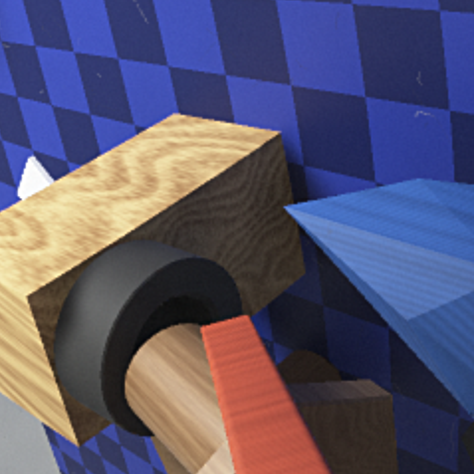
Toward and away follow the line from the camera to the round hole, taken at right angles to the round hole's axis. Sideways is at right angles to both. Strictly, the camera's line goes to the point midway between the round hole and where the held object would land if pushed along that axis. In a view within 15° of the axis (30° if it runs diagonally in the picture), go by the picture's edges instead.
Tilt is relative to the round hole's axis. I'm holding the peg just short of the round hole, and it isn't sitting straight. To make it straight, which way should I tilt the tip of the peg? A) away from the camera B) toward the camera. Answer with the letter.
B
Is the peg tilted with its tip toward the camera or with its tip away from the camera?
It's tilted 10° with its tip away from the camera.
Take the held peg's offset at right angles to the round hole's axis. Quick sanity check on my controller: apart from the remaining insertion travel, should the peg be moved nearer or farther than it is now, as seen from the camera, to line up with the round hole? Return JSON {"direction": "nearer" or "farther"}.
{"direction": "farther"}
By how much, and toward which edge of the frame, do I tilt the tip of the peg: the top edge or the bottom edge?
11° toward the bottom edge
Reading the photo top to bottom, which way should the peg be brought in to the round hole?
Toward the top
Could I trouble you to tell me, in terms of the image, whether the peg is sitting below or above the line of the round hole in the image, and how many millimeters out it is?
Below, 3.9 mm
